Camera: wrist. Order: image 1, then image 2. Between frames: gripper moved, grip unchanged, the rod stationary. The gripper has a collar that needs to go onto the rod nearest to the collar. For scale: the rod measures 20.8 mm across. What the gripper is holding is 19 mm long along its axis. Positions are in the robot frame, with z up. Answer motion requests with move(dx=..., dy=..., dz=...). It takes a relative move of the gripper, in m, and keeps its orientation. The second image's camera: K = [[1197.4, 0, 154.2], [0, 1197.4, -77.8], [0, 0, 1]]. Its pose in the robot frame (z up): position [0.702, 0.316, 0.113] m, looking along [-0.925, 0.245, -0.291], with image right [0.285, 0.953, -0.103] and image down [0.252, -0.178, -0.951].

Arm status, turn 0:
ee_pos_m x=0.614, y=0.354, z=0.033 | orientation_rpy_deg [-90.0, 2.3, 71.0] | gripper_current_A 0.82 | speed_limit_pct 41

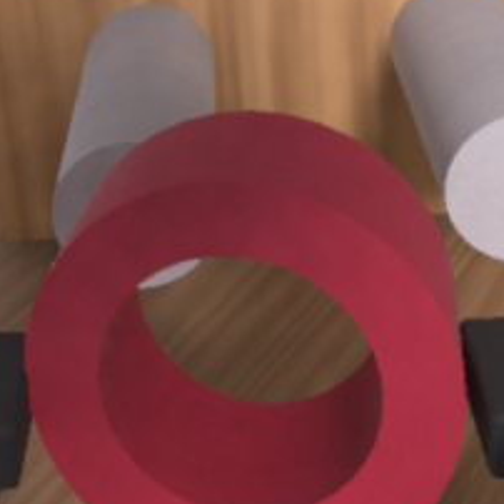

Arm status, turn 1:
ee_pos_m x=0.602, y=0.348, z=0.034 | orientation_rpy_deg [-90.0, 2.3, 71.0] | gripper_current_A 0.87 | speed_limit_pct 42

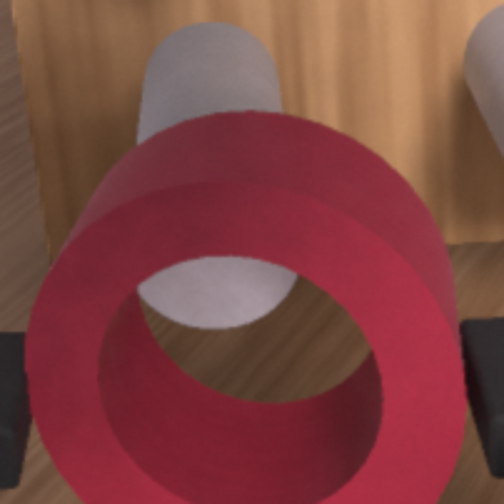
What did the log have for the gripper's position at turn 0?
x=0.614, y=0.354, z=0.033
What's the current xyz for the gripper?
x=0.602, y=0.348, z=0.034
